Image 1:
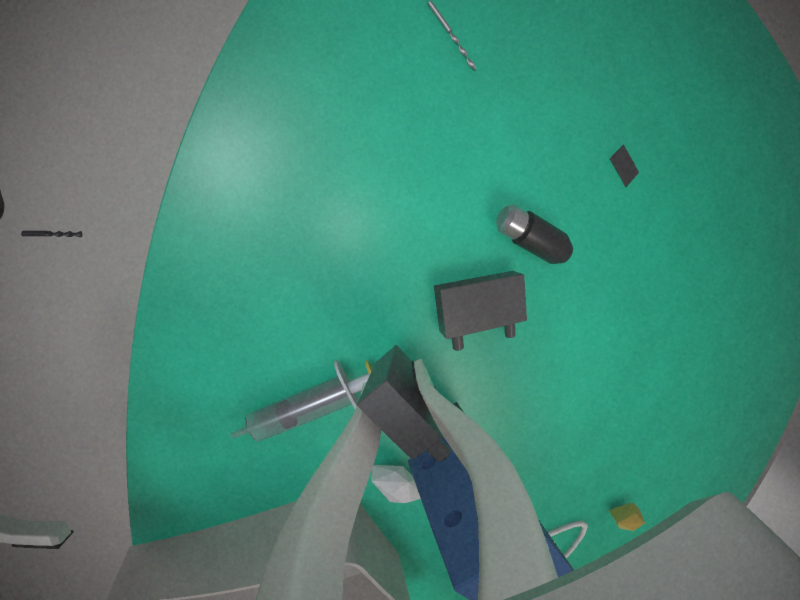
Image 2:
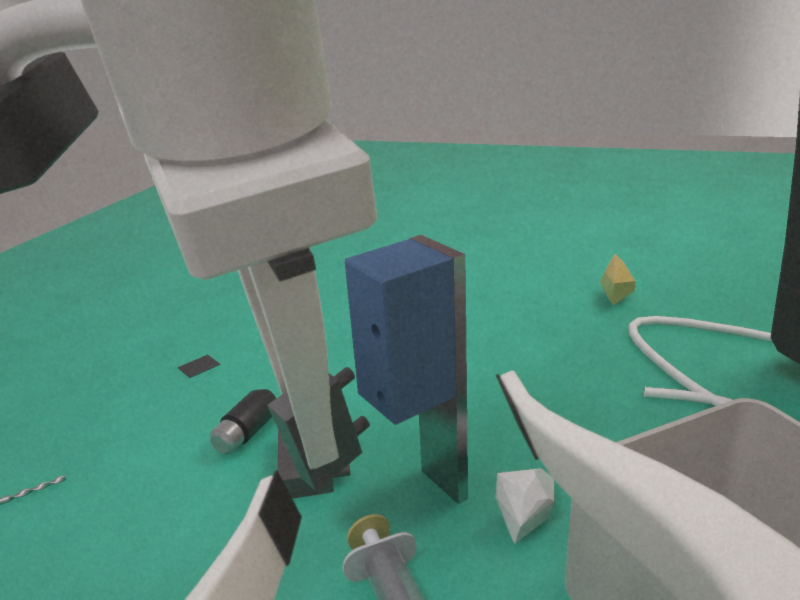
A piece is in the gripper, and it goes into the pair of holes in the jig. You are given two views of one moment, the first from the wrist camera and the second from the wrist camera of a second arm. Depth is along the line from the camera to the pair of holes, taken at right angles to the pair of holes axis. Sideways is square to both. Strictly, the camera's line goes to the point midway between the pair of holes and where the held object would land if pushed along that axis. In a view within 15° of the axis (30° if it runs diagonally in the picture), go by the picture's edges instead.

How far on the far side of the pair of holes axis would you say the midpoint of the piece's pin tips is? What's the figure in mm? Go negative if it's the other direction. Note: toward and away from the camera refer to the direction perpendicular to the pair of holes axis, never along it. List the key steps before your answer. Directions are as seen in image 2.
Image 2: leading end at [358, 397], pair of holes at [378, 365]
Image 1: leading end at [442, 435], pair of holes at [439, 488]
Let g be the gap along the axis, d the offset away from image 2's camera, and s the offset downward in image 2
s ≈ 9.4 mm
In image 2 it looks 13.6 mm out along the axis: 0.9 g + 0.43 d - 0.01 s = 13.6
In image 1 it looks 15.8 mm across the axis (right is positive): 0.92 d - 0.39 s = 15.8
Solving: g = 5.1 mm, d = 21.2 mm
So: 21.2
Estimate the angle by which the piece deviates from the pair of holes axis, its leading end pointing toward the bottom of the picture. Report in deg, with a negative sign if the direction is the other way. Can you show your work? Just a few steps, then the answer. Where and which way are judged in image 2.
Leading end at [358, 397]
30 mm back along its center line: [307, 439]
If it were straight, that would be at [299, 422]
The difference has a component of 18.4 px toward the bottom of the picture
At about 2.35 px/mm, that's 18.4 / 2.35 = 7.8 mm
Its back end leans asin(7.8 / 30) = 15° that way, so its leading end points toward the top of the picture
So: -15
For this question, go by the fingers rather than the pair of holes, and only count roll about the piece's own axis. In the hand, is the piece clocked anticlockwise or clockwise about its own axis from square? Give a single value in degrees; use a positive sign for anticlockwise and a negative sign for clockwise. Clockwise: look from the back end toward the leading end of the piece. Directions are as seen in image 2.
-2
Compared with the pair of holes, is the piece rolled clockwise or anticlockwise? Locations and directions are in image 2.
clockwise
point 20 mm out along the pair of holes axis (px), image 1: [410, 458]
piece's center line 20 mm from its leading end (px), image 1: [409, 402]
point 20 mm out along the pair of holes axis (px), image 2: [338, 382]
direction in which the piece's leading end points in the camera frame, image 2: [0.71, -0.54, 0.45]
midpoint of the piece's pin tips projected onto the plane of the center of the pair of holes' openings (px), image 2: [368, 393]
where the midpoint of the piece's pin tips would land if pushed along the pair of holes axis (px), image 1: [448, 442]
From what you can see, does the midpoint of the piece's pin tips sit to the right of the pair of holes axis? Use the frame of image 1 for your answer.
yes
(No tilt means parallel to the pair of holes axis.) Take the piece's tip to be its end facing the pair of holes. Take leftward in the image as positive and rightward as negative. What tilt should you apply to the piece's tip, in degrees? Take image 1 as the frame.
4°
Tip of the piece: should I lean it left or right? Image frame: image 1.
Left.
